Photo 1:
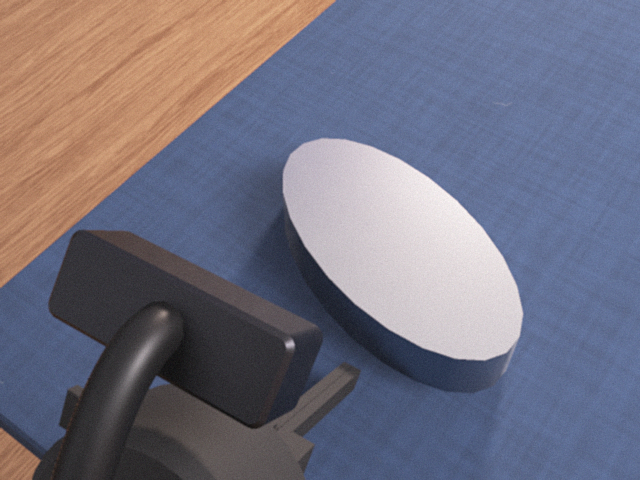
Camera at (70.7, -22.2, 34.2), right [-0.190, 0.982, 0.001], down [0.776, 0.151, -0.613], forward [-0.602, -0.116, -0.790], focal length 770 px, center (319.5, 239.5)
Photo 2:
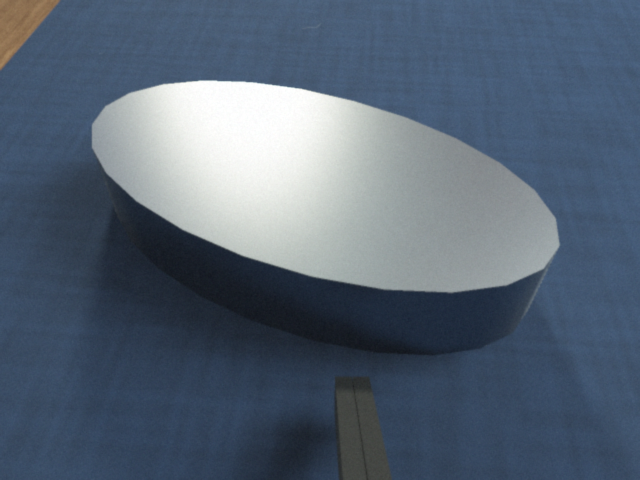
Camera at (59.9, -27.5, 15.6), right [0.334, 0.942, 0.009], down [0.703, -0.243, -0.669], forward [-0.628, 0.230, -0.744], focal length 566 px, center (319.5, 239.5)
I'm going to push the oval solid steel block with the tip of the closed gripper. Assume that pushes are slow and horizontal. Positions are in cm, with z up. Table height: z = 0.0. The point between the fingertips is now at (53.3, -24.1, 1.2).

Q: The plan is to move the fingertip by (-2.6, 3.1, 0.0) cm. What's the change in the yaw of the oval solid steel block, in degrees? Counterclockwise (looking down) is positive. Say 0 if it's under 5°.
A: 12

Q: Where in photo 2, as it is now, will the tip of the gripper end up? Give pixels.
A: (411, 290)

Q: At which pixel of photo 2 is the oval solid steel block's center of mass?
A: (306, 203)
